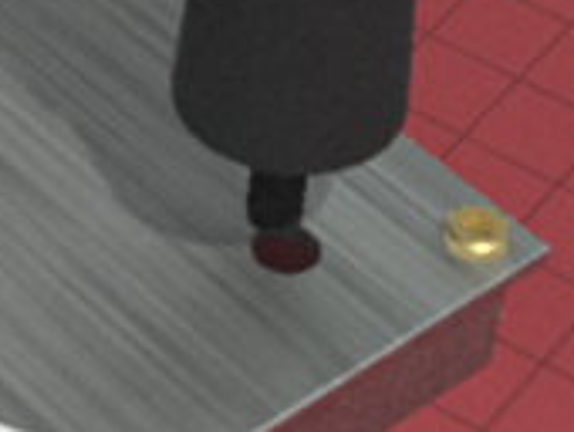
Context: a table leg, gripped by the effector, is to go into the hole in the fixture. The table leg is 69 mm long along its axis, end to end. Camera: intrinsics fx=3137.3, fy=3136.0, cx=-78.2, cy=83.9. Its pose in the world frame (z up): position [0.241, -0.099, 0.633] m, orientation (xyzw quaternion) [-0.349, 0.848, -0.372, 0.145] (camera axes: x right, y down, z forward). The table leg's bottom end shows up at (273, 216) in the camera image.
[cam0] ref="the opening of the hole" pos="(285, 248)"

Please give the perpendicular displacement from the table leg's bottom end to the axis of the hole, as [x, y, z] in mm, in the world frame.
[-2.5, 0.6, 0.0]

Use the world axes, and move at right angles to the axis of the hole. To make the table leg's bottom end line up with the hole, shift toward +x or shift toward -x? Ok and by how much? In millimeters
2.5 mm -x

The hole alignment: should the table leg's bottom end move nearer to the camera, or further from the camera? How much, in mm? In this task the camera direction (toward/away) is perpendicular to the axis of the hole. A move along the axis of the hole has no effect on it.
1.9 mm nearer

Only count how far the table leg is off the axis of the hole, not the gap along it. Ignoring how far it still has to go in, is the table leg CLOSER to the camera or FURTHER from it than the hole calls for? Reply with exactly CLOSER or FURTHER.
FURTHER

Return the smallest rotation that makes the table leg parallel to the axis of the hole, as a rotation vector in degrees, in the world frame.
[0, 0, 0]
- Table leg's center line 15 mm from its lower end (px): (287, 109)
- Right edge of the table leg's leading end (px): (301, 219)
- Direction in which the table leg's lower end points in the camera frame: [-0.01, 0.73, 0.68]
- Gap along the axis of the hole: 2.6 mm
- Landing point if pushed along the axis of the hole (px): (271, 233)
